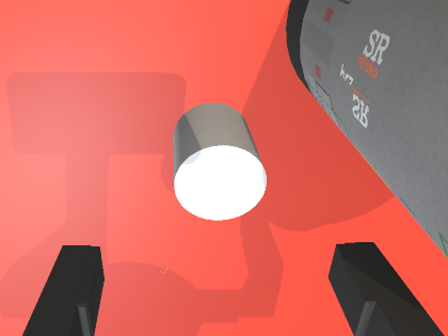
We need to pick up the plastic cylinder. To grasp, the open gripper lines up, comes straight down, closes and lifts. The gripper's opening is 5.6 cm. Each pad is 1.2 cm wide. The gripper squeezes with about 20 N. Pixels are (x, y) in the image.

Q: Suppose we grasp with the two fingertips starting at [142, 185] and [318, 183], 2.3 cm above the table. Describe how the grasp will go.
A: It's held firmly, and lifts cleanly.
